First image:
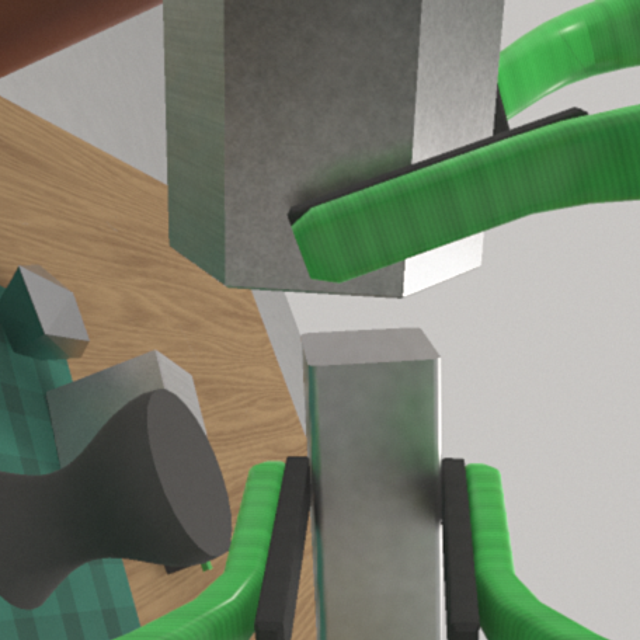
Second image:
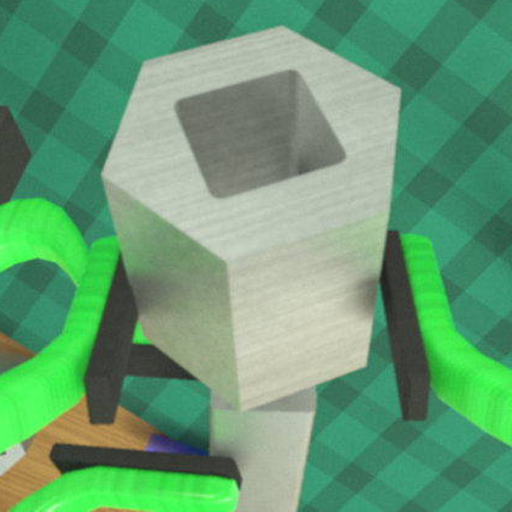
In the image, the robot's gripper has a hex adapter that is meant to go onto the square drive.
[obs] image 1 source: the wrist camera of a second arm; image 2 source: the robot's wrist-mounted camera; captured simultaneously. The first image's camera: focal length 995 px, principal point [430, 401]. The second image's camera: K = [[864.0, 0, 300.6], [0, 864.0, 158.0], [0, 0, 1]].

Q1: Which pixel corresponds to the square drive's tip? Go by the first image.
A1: [367, 345]
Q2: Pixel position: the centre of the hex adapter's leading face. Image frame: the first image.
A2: [325, 258]
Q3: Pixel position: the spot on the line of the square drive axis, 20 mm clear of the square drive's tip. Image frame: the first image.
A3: [361, 138]
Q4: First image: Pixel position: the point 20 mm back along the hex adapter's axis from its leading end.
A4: [333, 37]
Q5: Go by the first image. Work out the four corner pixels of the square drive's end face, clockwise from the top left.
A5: [300, 333], [419, 326], [442, 358], [307, 366]
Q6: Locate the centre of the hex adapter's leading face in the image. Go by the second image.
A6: [264, 296]
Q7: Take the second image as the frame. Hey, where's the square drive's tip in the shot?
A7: [264, 364]
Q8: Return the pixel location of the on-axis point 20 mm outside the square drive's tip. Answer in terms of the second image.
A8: [273, 266]
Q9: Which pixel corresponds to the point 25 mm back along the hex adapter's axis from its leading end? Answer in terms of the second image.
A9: [259, 161]
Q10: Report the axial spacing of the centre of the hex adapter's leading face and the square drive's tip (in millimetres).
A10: 9.0 mm
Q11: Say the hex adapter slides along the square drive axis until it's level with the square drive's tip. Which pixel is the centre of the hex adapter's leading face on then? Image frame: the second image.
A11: [260, 337]
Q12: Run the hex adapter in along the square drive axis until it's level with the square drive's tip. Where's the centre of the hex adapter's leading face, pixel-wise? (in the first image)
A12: [329, 348]
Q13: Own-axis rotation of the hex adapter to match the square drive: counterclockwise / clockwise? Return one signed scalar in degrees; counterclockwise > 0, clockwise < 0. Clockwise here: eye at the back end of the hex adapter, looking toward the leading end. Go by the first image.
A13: -21
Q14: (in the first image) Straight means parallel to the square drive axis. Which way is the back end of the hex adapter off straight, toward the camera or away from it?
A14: Toward the camera, by 4°.
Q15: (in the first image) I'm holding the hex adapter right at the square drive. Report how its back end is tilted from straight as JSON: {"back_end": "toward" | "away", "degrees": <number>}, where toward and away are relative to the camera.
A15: {"back_end": "toward", "degrees": 4}
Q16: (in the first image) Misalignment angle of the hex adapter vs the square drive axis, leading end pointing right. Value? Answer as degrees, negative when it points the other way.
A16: -4
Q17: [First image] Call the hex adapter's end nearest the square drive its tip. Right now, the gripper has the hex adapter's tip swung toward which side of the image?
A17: Left
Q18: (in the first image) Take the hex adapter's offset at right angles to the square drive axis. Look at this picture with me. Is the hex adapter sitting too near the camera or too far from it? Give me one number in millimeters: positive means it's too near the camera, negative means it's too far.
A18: +0.9 mm
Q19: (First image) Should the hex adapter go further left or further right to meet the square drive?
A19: right
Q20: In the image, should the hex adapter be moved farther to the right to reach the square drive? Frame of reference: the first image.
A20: Yes
